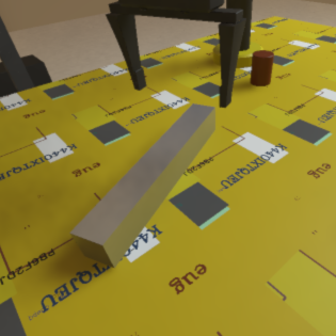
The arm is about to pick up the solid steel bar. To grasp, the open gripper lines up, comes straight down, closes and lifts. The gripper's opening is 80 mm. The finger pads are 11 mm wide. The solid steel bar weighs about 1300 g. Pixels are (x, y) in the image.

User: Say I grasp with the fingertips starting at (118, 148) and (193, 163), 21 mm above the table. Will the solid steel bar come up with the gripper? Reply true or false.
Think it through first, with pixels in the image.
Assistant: Way in: clear.
The fingers overlap it by 8 mm from their tips.
Width at the pads: 27 mm
Once gripped, the pads press on it head-on.
Weight: about 1300 g
Center of mass: (162, 166), 6 mm horizontally from the middle of where it's gripped
The pads can hold that.
Answer: true
